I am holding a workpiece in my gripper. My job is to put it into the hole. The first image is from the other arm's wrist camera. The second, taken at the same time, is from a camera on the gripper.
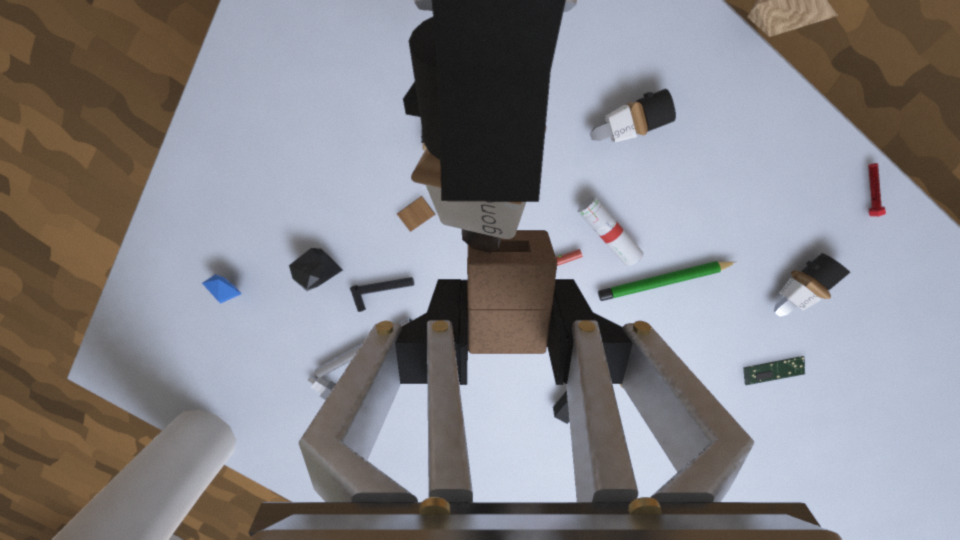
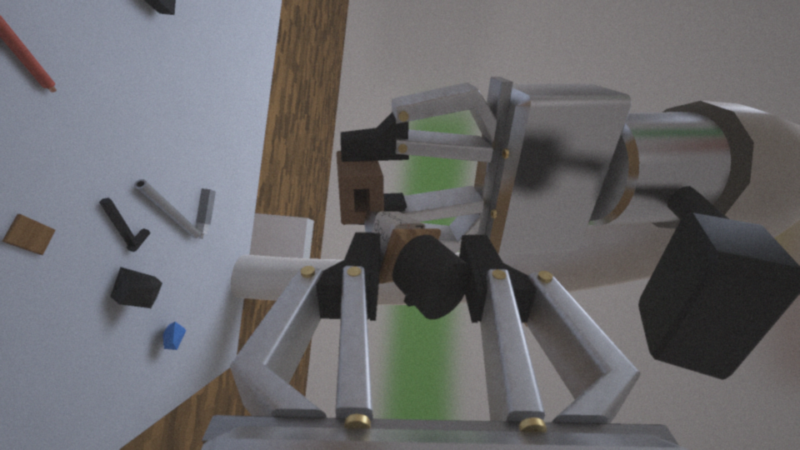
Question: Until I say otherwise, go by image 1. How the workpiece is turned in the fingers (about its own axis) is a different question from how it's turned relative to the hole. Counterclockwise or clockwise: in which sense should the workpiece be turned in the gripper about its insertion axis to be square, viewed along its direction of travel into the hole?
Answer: Counterclockwise

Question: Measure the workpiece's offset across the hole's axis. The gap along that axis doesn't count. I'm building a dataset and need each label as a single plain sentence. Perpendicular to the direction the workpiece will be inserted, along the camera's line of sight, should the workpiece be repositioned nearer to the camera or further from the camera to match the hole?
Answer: It should be repositioned further from the camera.

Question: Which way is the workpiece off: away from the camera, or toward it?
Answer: toward

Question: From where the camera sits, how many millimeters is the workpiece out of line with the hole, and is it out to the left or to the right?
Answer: 7.9 mm, to the left

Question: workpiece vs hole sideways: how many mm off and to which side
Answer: 7.9 mm, left

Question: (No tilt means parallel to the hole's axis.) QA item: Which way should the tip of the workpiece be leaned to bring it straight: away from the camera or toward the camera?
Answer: The tip should be leaned 23° toward the camera.

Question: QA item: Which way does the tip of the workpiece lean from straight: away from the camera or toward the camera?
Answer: The tip leans 23° away from the camera.

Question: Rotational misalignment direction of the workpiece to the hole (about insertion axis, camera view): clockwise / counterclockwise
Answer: clockwise

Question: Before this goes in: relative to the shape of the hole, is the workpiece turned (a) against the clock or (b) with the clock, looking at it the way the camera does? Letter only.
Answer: b

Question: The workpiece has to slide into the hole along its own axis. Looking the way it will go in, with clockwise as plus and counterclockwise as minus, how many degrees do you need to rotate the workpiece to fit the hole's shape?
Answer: -18°
